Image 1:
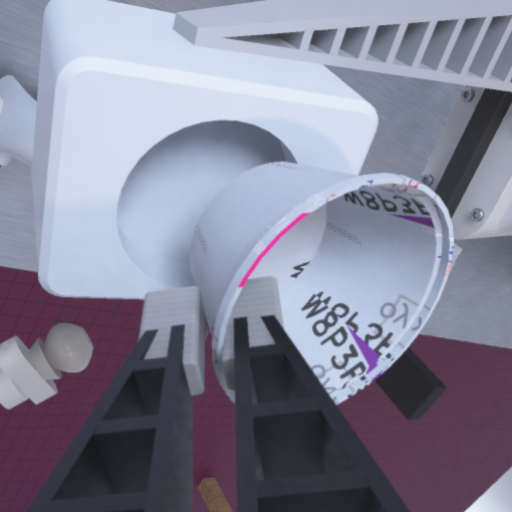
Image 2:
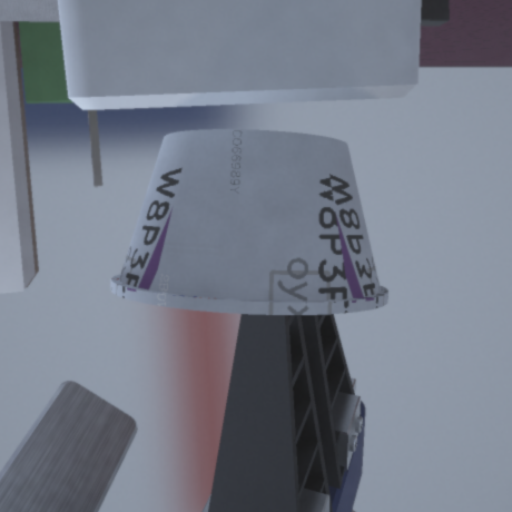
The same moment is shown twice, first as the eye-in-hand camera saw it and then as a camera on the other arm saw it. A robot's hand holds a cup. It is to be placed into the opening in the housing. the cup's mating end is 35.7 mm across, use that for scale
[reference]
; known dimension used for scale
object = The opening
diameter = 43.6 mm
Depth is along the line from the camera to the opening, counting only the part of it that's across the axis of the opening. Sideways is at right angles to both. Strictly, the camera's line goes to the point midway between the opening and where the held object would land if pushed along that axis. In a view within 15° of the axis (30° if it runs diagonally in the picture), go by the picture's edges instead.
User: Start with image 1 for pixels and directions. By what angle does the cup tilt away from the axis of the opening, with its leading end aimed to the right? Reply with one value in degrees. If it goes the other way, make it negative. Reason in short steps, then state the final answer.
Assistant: Leading end at (261, 237)
20 mm back along its center line: (314, 284)
If it were straight, that would be at (293, 292)
The difference has a component of 21.8 px to the right
At about 5.08 px/mm, that's 21.8 / 5.08 = 4.3 mm
Its tail end leans asin(4.3 / 20) = 12° that way, so its leading end points to the left
Final answer: -12
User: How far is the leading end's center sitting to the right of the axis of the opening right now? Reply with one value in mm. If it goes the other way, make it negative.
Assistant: +6.8
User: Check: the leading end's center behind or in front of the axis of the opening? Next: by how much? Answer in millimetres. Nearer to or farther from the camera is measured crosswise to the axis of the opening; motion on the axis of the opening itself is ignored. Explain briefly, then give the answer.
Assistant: Image 1: leading end at (261, 237), opening at (213, 212)
Image 2: leading end at (255, 142), opening at (249, 98)
Let g be the gap along the axis, d the offset away from image 1's camera, and s the offset to the right in image 1
s ≈ 6.8 mm
In image 1 it looks 9.9 mm out along the axis: 0.56 g + 0.83 d - 0.04 s = 9.9
In image 2 it looks 8.5 mm out along the axis: 1.0 g + 0.02 d + 0.02 s = 8.5
Solving: g = 8.2 mm, d = 6.7 mm
Final answer: Behind, 6.7 mm
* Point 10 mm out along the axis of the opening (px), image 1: (224, 235)
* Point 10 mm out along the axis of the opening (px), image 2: (251, 146)
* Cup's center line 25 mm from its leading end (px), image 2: (250, 269)
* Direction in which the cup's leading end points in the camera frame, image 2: [0.04, -1.00, -0.05]
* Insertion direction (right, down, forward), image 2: [-0.04, -0.97, -0.26]
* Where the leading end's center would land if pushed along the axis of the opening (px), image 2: (254, 99)
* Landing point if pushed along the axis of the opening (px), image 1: (250, 218)
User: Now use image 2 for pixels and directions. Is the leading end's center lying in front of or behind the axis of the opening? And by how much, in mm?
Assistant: In front, 9.5 mm
